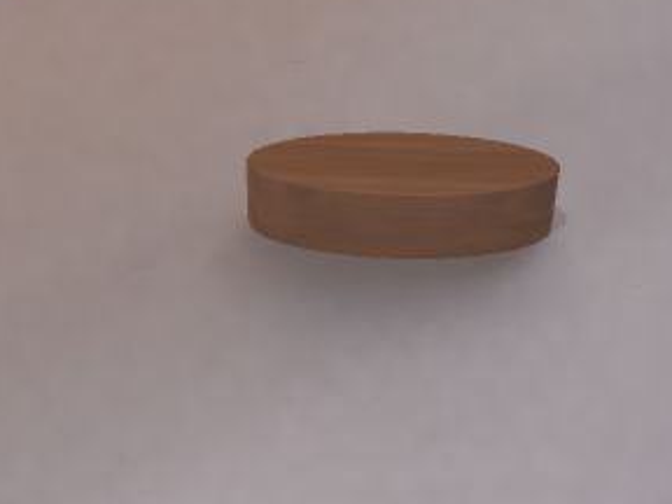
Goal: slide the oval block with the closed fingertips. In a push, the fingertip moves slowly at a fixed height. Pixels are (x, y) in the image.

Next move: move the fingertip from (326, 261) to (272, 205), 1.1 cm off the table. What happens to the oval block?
It slides, and turns clockwise by about 20° (seen from above).
